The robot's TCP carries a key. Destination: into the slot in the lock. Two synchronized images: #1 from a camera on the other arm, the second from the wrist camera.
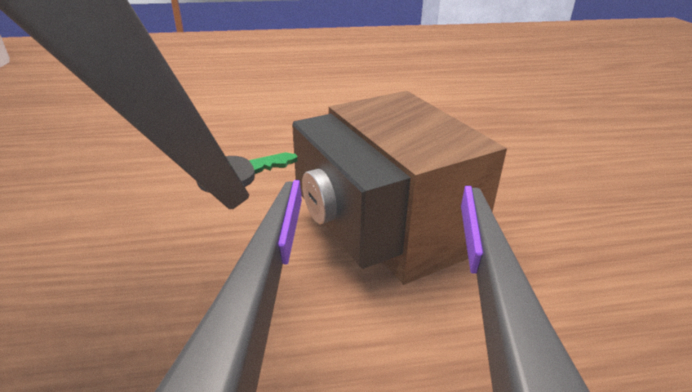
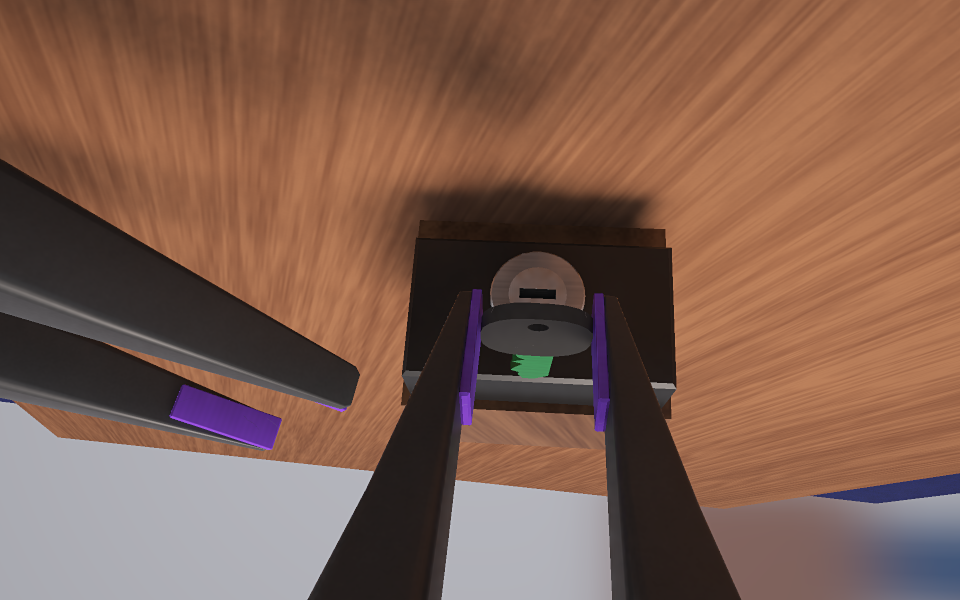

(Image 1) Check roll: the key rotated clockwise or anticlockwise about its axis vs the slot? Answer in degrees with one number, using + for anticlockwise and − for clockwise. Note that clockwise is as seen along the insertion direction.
0
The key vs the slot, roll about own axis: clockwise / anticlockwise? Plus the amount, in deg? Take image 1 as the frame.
0°
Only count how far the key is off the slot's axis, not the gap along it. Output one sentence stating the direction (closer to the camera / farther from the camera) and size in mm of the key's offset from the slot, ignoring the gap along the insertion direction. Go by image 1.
The key is 14.4 mm closer to the camera.
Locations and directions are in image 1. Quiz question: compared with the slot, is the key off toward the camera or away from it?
Toward it
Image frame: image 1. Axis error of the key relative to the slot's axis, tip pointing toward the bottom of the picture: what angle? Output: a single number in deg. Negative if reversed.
+1
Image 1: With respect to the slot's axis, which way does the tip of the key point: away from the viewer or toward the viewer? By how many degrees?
1° toward
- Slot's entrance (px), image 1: (312, 198)
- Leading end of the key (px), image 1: (296, 157)
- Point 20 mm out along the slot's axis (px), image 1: (270, 210)
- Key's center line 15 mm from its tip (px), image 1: (261, 165)
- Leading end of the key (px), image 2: (528, 373)
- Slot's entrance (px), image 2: (537, 293)
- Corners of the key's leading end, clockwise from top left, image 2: (522, 368), (534, 369), (533, 378), (522, 377)
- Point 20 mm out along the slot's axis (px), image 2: (540, 260)
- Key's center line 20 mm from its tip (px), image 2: (533, 346)
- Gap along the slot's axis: 7.4 mm
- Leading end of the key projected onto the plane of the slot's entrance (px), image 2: (527, 382)
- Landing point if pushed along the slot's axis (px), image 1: (312, 153)
